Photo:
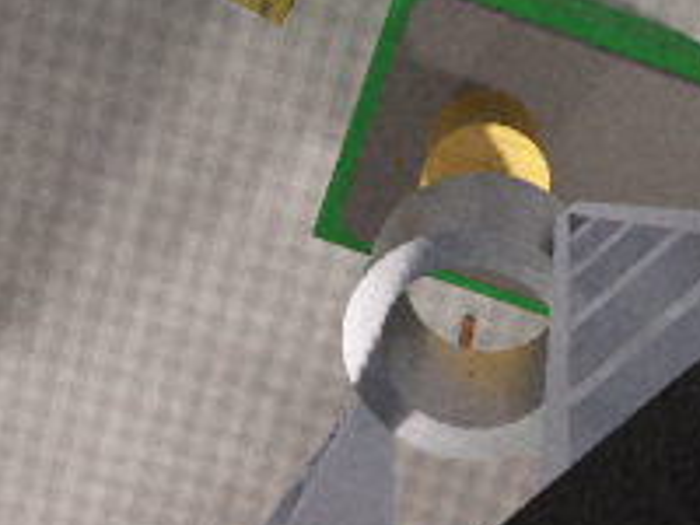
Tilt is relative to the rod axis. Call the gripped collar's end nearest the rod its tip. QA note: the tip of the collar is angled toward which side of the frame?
Right

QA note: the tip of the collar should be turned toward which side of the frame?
Left

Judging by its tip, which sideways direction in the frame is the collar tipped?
Right

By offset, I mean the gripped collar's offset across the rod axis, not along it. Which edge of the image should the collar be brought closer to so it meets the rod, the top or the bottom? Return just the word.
top

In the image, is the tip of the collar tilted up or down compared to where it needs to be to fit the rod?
up

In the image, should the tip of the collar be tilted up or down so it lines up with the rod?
down

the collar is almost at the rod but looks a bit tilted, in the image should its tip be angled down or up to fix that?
its tip should be angled down.
